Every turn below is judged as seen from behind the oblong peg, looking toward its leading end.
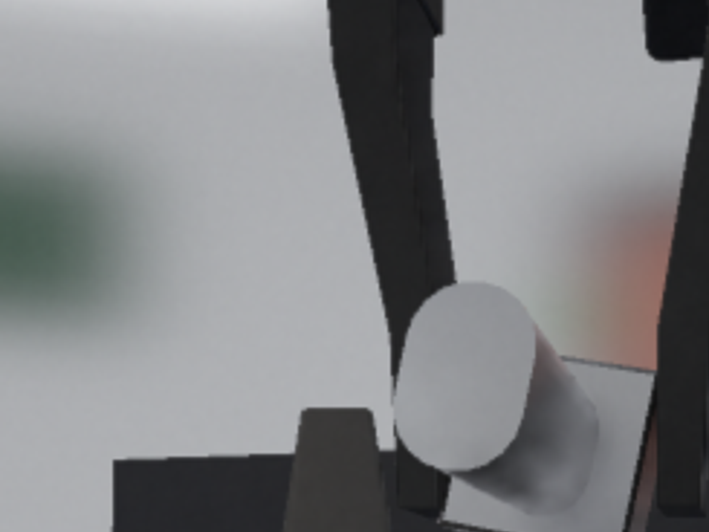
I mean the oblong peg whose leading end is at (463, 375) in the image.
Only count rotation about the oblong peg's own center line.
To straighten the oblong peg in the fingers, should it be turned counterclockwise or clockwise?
clockwise
